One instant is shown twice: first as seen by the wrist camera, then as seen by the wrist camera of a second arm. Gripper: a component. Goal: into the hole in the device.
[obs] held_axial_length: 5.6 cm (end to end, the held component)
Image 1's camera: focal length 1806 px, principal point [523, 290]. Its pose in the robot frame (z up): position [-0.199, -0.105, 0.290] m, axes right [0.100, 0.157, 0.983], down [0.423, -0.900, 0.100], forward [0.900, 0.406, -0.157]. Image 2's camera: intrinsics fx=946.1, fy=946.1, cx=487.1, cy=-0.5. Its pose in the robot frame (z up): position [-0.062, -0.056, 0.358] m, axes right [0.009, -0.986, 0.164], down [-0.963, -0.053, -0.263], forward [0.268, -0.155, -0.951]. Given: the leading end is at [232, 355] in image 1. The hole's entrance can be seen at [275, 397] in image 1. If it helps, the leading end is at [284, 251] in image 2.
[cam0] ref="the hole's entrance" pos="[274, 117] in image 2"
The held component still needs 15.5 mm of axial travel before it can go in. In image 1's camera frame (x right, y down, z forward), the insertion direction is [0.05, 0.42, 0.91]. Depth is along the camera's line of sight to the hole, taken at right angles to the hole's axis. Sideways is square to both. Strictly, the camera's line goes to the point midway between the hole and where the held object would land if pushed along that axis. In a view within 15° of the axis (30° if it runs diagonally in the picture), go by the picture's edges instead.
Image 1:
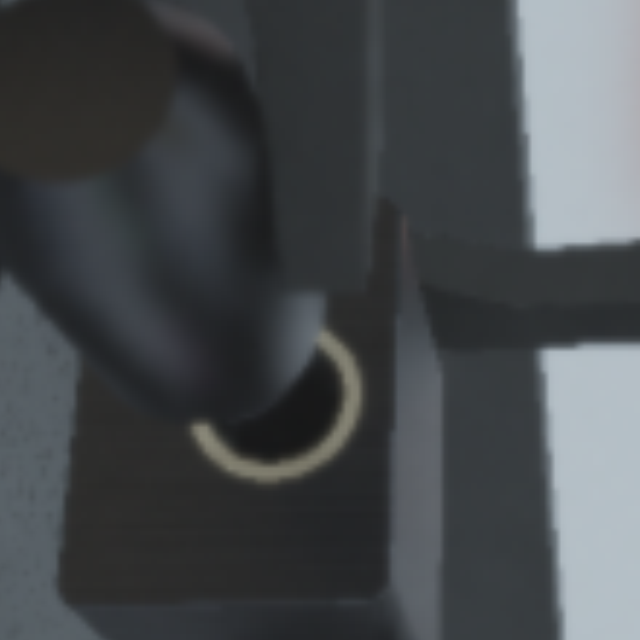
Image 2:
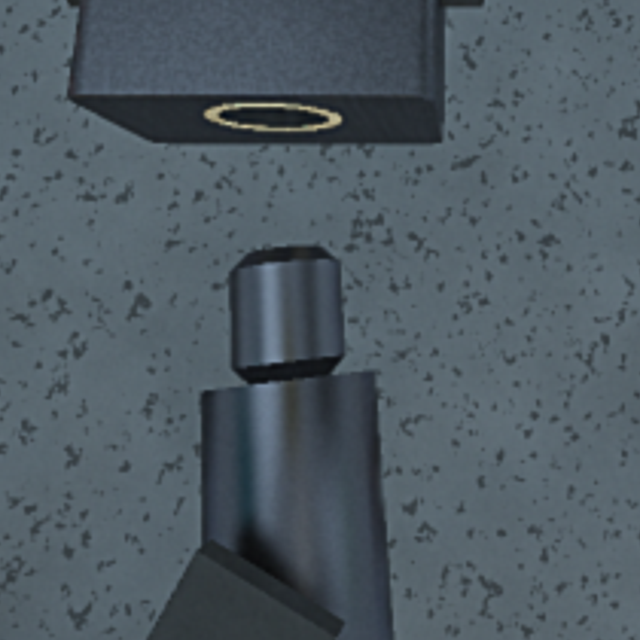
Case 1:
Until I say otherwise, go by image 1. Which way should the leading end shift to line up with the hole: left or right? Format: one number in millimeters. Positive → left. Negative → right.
-1.7
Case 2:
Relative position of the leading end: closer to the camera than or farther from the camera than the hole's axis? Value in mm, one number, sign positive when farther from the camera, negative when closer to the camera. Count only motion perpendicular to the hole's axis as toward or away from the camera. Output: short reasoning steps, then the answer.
Image 1: leading end at [232, 355], hole at [275, 397]
Image 2: leading end at [284, 251], hole at [274, 117]
Let g be the gap along the axis, d the offset away from image 1's camera, and s the offset to the right in image 1
s ≈ -1.7 mm
In image 1 it looks 4.8 mm out along the axis: 0.4 g + 0.91 d + 0.01 s = 4.8
In image 2 it looks 15.3 mm out along the axis: 0.98 g + 0.12 d - 0.15 s = 15.3
Solving: g = 15.5 mm, d = -1.5 mm
So: -1.5
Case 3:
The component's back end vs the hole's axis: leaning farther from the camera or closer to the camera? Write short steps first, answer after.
If it were straight, the component would be seen about 26° from end-on
It's seen about 19° from end-on
Its back end leans 26 - 19 = 7° closer to the camera, so its leading end points farther from the camera
So: closer
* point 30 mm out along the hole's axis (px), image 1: [208, 258]
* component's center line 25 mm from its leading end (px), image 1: [175, 259]
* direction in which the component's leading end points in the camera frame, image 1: [0.01, 0.31, 0.95]
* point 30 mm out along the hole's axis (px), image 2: [254, 385]
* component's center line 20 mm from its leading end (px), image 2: [292, 439]
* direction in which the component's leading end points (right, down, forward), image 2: [-0.11, -0.93, 0.35]
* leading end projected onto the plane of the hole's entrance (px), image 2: [293, 118]
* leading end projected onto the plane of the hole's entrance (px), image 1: [265, 419]
